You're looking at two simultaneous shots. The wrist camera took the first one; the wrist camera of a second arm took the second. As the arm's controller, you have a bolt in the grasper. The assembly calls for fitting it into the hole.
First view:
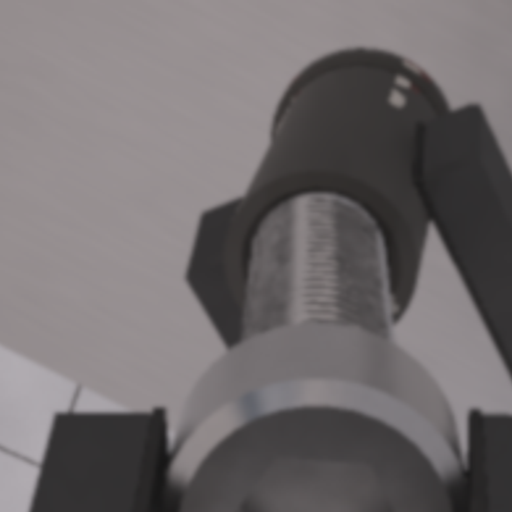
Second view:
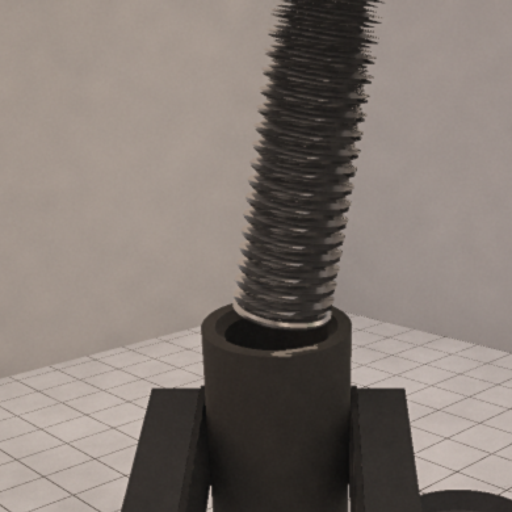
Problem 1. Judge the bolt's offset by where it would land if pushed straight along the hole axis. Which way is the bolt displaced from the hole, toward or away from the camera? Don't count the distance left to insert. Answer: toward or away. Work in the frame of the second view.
away
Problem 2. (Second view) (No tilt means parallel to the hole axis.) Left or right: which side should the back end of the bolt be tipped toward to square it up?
Left
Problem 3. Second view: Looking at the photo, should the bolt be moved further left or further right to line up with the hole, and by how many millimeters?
Further left, 0.8 mm
